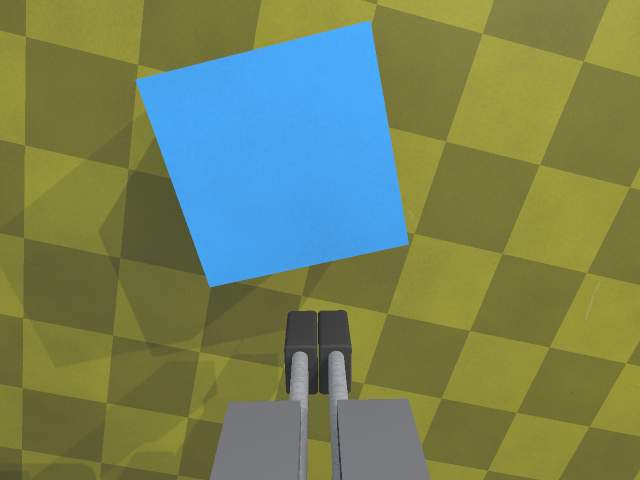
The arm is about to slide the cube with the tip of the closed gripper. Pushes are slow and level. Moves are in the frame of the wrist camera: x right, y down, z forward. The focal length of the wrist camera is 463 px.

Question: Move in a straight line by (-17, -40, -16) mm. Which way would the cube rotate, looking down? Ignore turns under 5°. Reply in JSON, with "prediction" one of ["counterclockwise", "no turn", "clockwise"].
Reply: {"prediction": "clockwise"}
